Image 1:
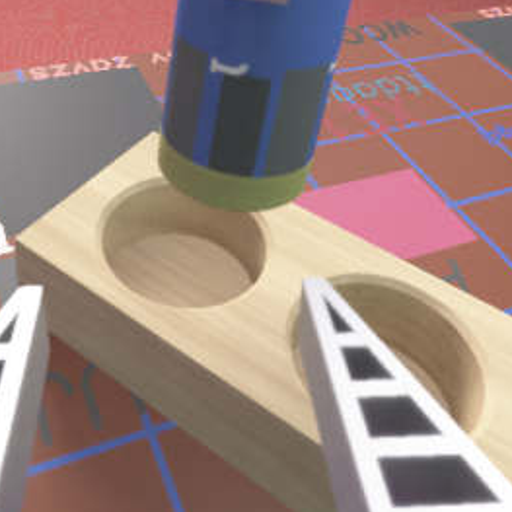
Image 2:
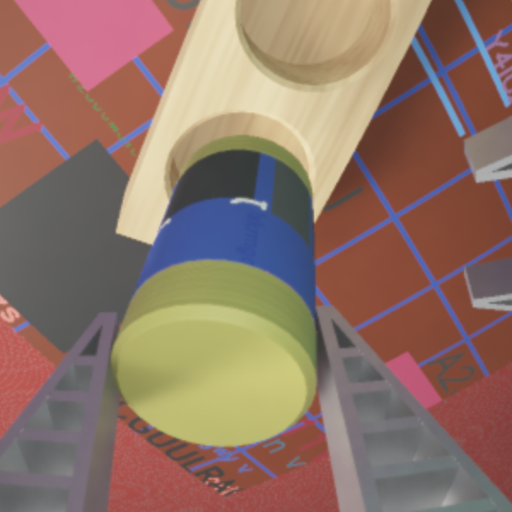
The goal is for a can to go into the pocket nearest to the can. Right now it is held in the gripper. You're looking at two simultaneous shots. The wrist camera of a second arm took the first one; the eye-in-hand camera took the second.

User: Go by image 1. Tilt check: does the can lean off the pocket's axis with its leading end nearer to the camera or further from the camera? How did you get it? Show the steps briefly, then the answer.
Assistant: Leading end at (230, 171)
50 mm back along its center line: (261, 4)
If it were straight, that would be at (257, 15)
The difference has a component of 13.4 px further from the camera
At about 1.86 px/mm, that's 13.4 / 1.86 = 7.2 mm
Its rear end leans asin(7.2 / 50) = 8° that way, so its leading end points nearer to the camera
Answer: Nearer
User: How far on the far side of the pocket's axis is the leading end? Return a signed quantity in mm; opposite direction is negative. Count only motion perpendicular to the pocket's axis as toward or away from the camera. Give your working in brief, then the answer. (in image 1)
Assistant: Image 1: leading end at (230, 171), pocket at (185, 235)
Image 2: leading end at (244, 194), pocket at (240, 179)
Let g be the gap along the axis, d the offset away from image 1's camera, and s the offset to the right in image 1
s ≈ 10.3 mm
In image 1 it looks 19.5 mm out along the axis: 0.69 g + 0.72 d - 0.02 s = 19.5
In image 2 it looks 0.9 mm across the axis (right is positive): -1.0 d + 0.03 s = 0.9
Solving: g = 29.2 mm, d = -0.6 mm
Answer: -0.6
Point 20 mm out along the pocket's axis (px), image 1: (191, 187)
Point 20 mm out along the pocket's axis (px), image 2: (243, 208)
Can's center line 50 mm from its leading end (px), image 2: (227, 295)
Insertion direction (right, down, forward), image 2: [-0.03, -0.42, 0.91]
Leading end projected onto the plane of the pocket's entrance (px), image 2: (239, 154)
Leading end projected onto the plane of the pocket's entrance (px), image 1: (218, 242)
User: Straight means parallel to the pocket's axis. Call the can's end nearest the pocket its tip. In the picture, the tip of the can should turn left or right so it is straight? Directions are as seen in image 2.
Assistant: left
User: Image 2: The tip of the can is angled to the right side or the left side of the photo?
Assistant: It is angled to the right side.
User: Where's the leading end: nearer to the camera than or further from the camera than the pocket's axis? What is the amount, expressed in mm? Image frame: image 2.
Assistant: Nearer, 10.2 mm
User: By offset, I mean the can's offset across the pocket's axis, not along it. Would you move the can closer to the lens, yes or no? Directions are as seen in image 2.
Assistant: No
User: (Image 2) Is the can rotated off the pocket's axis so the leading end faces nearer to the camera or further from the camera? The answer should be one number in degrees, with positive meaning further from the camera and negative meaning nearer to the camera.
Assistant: 1
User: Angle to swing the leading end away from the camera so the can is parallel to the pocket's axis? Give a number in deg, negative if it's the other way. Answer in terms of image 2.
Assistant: -1
